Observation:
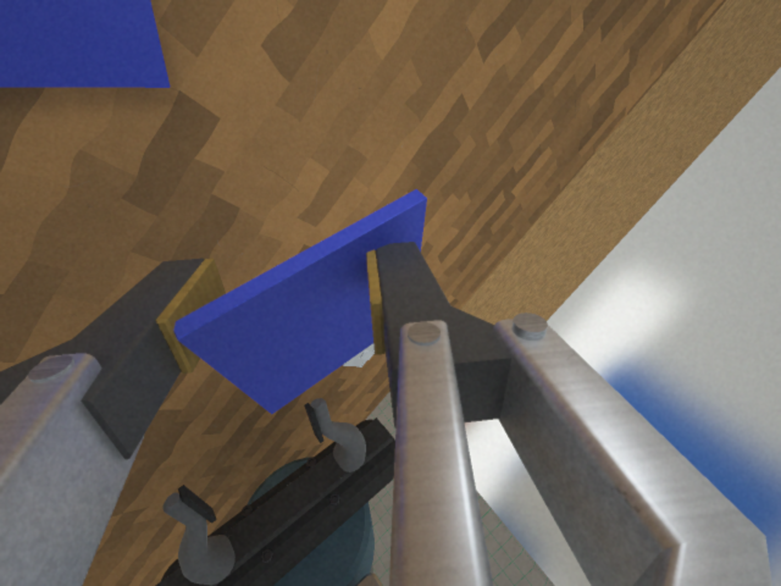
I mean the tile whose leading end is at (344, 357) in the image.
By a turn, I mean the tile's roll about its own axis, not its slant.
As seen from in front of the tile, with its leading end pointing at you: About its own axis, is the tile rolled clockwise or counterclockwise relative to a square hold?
Clockwise

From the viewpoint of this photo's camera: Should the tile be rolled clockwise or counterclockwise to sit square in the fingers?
Clockwise
